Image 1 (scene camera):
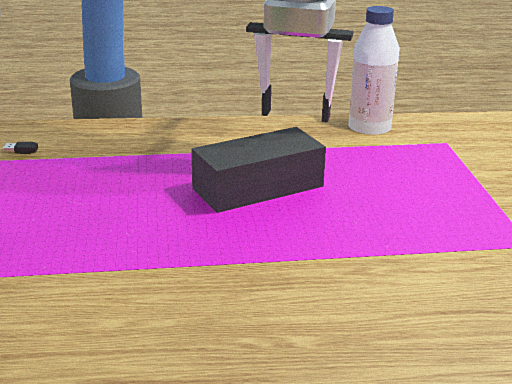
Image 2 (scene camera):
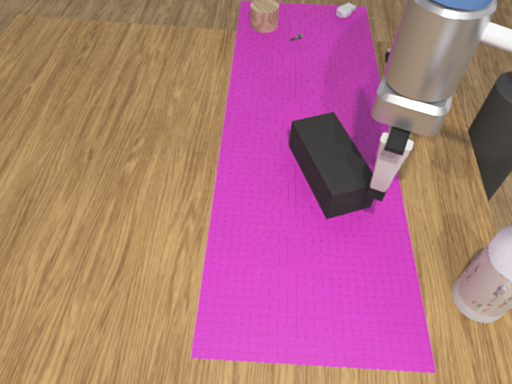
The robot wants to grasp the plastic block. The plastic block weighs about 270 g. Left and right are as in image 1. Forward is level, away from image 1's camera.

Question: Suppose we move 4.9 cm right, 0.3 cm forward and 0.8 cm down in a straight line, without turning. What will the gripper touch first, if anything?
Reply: Nothing
